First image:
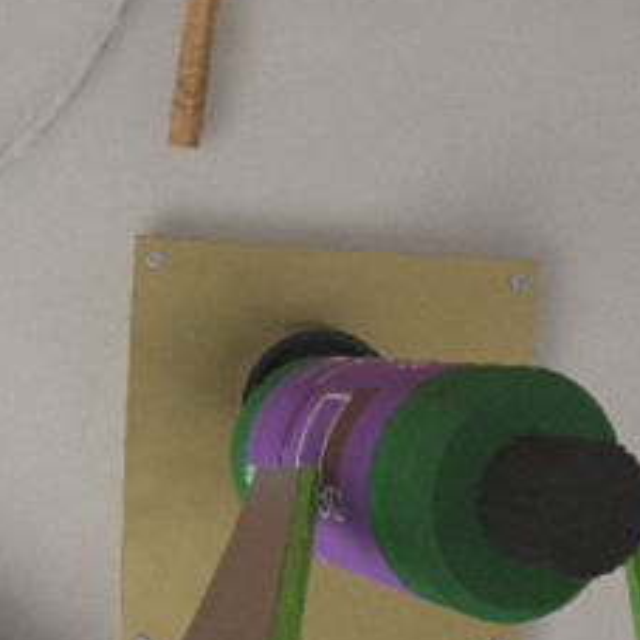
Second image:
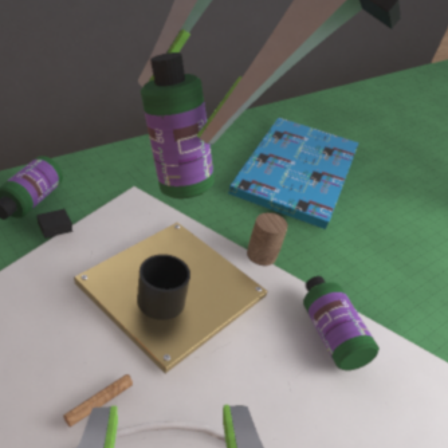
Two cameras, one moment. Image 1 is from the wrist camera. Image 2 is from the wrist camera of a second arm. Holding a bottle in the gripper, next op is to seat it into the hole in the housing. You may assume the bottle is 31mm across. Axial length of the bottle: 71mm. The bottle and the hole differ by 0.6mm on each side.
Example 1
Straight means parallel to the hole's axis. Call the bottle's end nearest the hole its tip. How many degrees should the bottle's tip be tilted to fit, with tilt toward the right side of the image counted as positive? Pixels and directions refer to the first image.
18°

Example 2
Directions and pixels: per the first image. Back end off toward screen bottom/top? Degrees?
Toward screen top, 4°

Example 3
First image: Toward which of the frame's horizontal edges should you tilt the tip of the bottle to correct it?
Toward the top edge

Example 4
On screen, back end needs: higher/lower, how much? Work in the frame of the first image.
Lower, 4°

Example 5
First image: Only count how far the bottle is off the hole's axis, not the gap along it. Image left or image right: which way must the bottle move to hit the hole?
Image right

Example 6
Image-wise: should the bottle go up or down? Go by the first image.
Down

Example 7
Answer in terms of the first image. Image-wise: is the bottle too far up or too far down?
Too far up

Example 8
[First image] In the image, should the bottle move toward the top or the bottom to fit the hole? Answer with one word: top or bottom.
bottom
